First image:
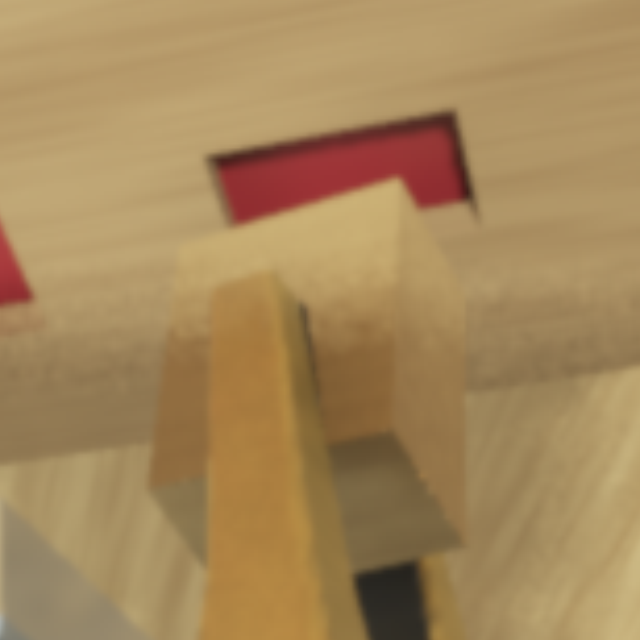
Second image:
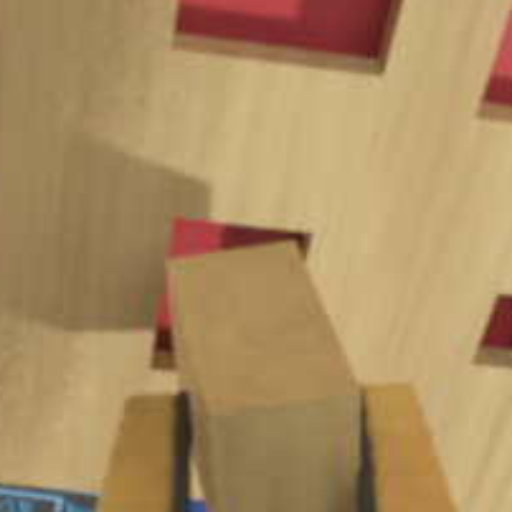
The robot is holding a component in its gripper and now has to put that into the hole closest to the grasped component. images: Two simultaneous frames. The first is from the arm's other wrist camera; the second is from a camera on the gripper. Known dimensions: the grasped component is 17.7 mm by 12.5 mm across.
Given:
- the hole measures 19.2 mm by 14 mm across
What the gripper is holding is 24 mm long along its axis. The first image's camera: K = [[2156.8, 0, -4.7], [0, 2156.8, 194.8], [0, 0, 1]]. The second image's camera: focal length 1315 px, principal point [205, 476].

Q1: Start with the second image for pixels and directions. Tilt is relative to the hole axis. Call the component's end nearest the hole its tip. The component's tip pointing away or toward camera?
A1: away

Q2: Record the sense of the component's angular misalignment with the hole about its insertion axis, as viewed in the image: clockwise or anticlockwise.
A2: anticlockwise

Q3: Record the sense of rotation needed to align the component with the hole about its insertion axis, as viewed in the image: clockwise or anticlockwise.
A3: clockwise

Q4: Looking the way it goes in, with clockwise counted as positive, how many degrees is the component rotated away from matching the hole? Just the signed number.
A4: -13

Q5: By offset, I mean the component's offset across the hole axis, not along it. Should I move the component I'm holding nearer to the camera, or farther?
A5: I should move it farther.

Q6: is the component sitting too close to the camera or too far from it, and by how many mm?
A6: too close to the camera, 2.2 mm

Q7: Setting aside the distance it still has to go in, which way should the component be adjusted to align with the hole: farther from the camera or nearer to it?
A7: Farther

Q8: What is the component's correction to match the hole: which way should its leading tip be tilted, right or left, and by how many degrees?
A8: Right, 7 degrees

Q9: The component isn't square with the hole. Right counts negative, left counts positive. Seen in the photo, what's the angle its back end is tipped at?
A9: -7°
